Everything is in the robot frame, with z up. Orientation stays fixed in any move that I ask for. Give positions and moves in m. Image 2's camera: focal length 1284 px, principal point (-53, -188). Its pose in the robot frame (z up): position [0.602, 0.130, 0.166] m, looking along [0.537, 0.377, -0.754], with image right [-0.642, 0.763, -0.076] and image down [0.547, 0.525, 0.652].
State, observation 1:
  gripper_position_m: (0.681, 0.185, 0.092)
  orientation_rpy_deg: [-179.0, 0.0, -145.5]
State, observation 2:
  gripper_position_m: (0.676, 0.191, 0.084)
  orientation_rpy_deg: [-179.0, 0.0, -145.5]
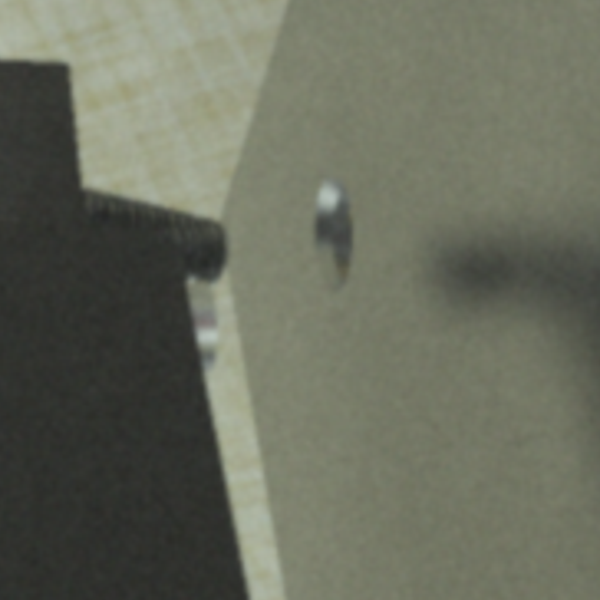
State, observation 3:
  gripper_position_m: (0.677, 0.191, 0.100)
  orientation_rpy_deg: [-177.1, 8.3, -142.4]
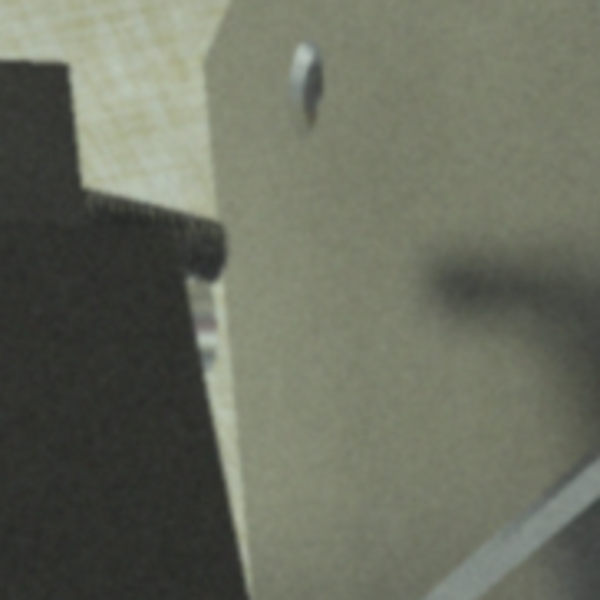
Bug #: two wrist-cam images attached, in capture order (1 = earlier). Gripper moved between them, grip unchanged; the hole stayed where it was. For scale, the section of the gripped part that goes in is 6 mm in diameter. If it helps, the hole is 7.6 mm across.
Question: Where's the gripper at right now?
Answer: (0.677, 0.191, 0.100)
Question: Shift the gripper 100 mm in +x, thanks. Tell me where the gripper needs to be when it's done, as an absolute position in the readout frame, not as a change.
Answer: (0.777, 0.191, 0.100)
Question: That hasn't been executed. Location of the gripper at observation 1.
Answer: (0.681, 0.185, 0.092)
